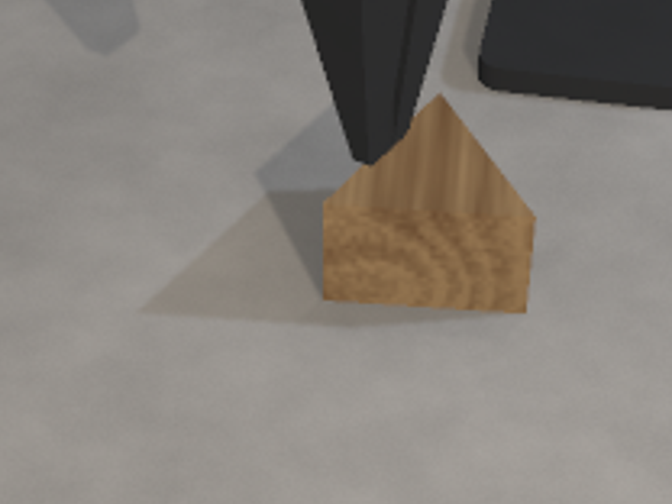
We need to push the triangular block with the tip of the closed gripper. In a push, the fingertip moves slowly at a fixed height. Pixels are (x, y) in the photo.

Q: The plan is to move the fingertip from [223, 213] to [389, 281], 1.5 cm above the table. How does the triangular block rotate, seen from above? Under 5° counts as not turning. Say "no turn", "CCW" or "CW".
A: CCW

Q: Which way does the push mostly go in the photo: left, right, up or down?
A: right
